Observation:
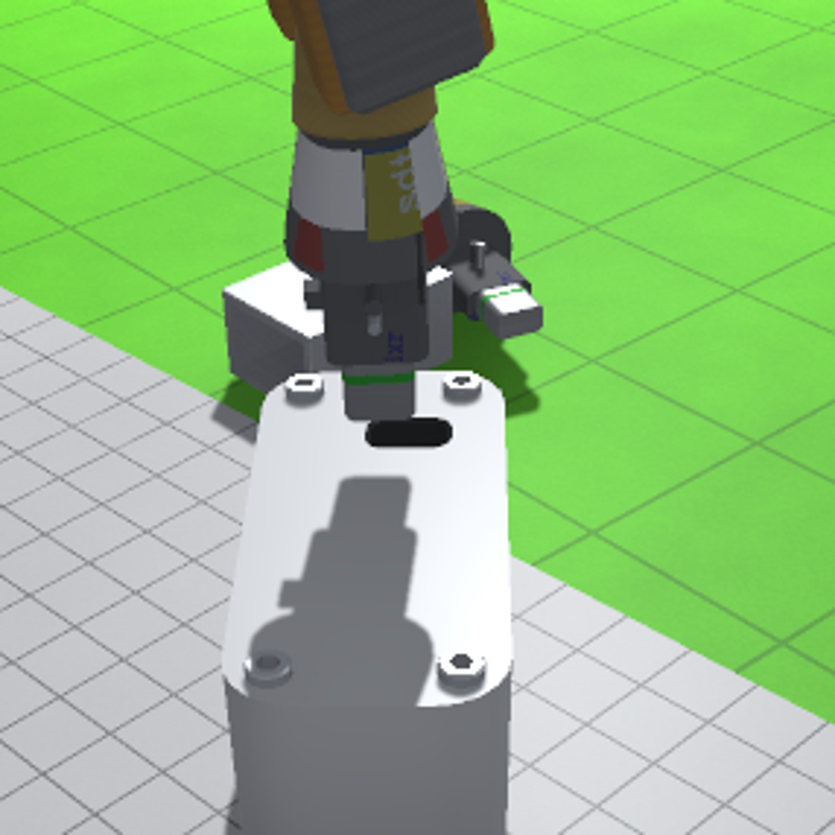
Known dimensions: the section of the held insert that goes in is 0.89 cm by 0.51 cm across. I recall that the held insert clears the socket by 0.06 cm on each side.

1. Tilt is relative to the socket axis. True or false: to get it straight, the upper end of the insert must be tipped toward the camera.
False
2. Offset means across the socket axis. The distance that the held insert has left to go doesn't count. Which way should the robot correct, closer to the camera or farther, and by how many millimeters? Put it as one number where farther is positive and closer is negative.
+4.7 mm
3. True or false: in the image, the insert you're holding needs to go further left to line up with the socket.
False
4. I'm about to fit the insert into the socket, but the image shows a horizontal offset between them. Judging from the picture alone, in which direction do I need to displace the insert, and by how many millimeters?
Right, 3.4 mm.
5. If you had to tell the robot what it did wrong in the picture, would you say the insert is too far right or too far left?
I'd say it's too far left.
